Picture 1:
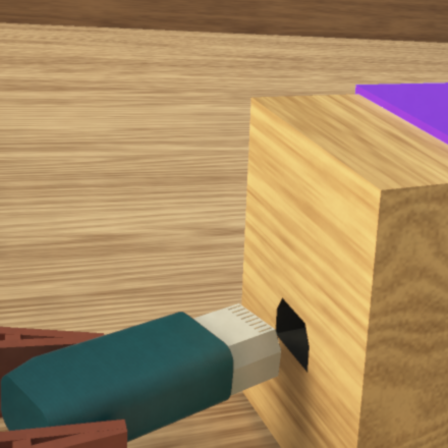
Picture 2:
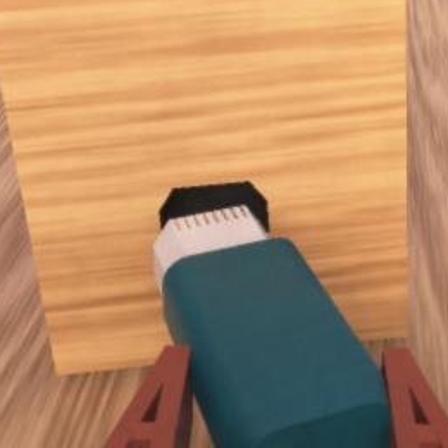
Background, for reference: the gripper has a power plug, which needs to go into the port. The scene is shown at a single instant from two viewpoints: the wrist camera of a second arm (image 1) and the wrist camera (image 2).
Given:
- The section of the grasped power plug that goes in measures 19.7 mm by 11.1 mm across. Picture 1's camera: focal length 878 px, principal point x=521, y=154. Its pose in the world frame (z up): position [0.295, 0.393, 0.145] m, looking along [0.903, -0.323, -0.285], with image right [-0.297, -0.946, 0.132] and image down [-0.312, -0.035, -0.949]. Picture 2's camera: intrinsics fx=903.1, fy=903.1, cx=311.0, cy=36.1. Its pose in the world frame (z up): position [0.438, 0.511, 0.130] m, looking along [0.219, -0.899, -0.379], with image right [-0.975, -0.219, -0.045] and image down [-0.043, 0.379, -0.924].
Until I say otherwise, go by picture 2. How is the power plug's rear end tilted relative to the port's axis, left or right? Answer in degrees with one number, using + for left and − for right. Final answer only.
-16
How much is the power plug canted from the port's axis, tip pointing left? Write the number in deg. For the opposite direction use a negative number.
16
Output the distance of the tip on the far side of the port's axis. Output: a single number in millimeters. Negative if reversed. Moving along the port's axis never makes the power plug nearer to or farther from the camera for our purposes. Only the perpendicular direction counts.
0.1
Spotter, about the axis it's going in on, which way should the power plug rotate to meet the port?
Counterclockwise
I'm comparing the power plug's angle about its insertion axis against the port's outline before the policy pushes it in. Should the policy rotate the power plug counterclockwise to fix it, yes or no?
Yes.
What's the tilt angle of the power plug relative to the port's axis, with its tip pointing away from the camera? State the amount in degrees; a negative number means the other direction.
1
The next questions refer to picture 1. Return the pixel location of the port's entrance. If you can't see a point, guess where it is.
x=292, y=331
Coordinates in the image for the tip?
x=255, y=336
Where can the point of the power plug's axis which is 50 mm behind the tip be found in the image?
x=37, y=415
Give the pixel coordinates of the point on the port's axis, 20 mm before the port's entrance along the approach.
x=209, y=347
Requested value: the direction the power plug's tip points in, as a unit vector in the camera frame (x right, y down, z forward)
[0.61, -0.15, 0.78]
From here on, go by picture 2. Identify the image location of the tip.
x=207, y=238
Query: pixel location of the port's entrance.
x=213, y=211
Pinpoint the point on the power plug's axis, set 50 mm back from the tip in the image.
x=314, y=440
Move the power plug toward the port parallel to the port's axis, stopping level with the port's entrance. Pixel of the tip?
x=207, y=212
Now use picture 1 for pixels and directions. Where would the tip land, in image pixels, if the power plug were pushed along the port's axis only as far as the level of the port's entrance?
x=290, y=329
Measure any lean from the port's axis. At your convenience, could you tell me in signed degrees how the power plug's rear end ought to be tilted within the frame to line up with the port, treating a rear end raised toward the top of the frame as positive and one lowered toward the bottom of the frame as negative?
+8°
